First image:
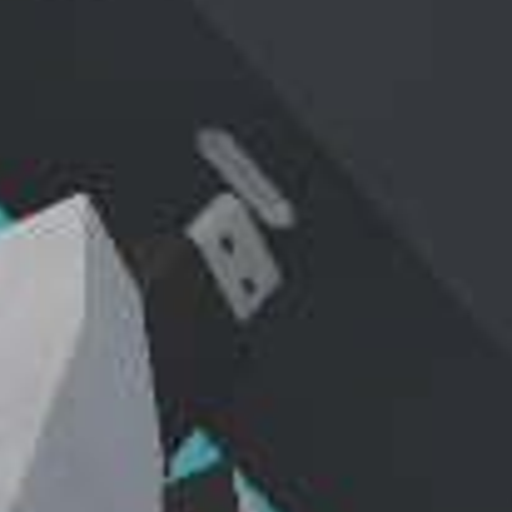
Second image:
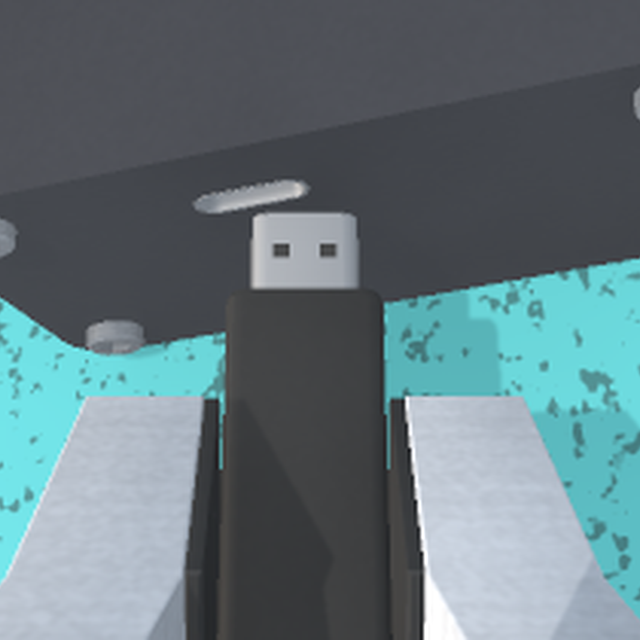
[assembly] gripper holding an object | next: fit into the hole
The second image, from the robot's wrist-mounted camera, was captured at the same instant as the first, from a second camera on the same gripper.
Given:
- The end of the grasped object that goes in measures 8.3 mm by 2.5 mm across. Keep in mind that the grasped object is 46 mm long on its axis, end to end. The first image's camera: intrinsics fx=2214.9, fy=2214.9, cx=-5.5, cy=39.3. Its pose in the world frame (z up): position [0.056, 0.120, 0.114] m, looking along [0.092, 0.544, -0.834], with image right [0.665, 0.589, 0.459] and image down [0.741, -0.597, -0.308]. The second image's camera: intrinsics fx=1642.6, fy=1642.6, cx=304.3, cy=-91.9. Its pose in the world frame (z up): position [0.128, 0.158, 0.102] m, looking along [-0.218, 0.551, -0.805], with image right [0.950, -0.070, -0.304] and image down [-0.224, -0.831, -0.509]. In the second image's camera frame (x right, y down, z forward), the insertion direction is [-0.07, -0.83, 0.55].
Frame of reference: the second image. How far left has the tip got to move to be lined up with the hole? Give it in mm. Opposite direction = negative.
4
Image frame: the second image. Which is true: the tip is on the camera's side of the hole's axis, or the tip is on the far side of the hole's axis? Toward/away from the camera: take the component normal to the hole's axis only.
far side
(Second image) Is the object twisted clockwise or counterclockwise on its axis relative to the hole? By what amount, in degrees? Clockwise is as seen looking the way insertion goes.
clockwise, 18°
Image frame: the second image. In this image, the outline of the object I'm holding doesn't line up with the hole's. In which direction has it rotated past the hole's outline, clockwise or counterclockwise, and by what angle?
Clockwise, 18°.
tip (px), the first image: (250, 237)
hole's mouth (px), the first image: (246, 178)
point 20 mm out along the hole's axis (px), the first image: (88, 367)
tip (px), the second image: (304, 217)
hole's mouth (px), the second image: (251, 196)
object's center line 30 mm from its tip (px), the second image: (304, 621)
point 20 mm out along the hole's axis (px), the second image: (265, 451)
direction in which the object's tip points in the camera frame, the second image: [0.00, -0.83, 0.56]
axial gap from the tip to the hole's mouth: 2 mm
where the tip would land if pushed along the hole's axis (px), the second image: (303, 198)
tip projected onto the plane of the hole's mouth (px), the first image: (262, 222)
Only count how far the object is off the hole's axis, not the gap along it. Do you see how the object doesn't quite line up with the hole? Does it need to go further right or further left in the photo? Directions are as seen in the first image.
It needs to go further left.
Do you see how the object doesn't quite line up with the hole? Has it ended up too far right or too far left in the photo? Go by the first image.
It's ended up too far right.
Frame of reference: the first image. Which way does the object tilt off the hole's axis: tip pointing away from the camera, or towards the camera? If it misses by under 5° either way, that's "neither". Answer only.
neither
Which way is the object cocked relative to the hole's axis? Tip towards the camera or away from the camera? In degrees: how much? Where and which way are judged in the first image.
away, 3°
